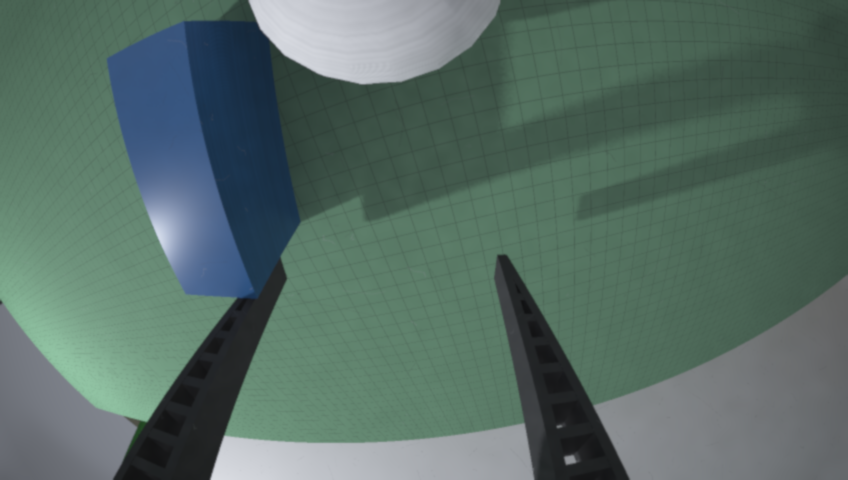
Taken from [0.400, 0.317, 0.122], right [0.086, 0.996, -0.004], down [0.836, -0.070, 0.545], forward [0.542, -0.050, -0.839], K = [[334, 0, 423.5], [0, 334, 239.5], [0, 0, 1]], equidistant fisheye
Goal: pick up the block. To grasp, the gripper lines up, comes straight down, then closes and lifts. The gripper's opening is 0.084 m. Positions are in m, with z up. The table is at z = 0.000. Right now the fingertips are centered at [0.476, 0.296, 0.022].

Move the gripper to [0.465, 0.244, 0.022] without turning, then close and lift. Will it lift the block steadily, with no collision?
Yes

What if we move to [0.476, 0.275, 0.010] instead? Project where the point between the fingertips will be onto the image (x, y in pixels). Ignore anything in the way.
[339, 252]

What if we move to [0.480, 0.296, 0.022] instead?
[387, 275]
